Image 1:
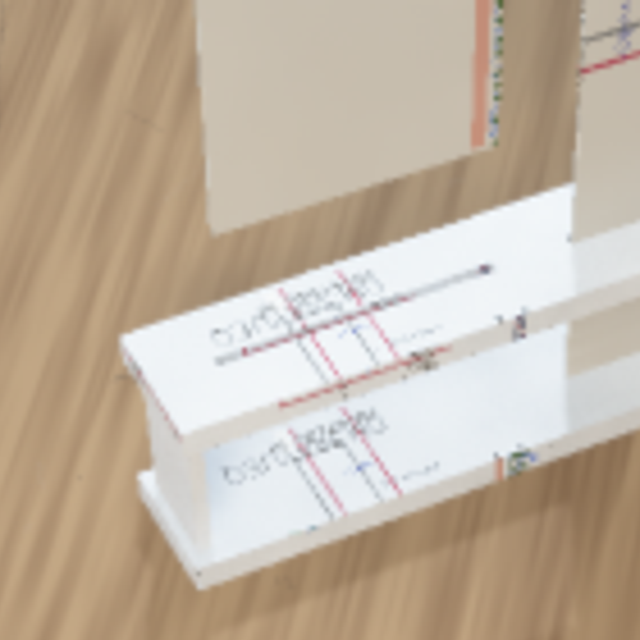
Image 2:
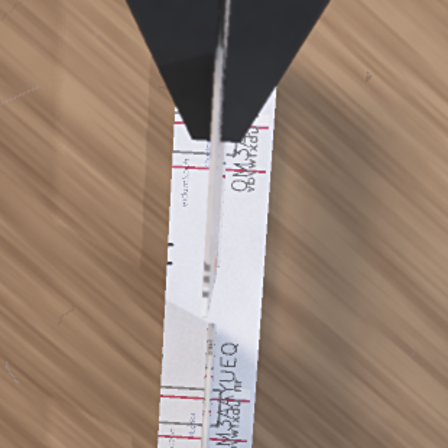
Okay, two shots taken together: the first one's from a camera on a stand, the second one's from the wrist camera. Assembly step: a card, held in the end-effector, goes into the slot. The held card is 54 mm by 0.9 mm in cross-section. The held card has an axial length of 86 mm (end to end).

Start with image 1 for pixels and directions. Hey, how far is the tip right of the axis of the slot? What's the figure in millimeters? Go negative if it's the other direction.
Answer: +0.6
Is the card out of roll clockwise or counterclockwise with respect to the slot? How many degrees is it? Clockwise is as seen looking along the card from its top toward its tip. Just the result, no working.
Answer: 0 degrees
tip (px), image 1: (356, 189)
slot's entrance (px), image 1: (356, 313)
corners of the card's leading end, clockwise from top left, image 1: (217, 231), (488, 145), (490, 149), (219, 235)
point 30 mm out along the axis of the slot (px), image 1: (352, 179)
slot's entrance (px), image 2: (221, 162)
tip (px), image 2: (221, 157)
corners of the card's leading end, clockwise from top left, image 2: (226, 43), (230, 43), (217, 267), (213, 266)
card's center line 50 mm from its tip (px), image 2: (219, 141)
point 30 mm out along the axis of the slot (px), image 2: (222, 154)
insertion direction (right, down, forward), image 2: [0.02, -0.15, 0.99]
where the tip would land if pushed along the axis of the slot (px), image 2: (221, 165)
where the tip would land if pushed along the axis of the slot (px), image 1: (360, 312)
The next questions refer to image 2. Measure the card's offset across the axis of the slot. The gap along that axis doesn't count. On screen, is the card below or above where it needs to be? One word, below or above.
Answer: below
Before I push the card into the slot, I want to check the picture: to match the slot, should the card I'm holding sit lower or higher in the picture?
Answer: higher
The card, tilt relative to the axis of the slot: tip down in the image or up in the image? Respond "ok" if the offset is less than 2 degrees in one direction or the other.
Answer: ok
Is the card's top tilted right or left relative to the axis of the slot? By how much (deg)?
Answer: left, 1 degree
